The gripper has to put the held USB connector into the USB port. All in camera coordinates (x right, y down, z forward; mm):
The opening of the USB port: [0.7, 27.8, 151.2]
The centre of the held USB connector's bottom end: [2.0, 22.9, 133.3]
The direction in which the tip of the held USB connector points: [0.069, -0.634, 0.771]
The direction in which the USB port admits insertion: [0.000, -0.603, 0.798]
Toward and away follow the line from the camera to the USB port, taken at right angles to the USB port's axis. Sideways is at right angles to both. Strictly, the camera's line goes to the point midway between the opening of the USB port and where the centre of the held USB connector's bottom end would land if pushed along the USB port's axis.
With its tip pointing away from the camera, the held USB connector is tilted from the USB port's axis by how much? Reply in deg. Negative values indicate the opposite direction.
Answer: -2

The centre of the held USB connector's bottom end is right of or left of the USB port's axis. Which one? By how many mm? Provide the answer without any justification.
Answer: right, 1.4 mm

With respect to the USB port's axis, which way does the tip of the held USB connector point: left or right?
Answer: right

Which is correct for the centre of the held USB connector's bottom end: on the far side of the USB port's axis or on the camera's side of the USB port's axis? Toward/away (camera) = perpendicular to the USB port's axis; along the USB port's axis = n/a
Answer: camera's side
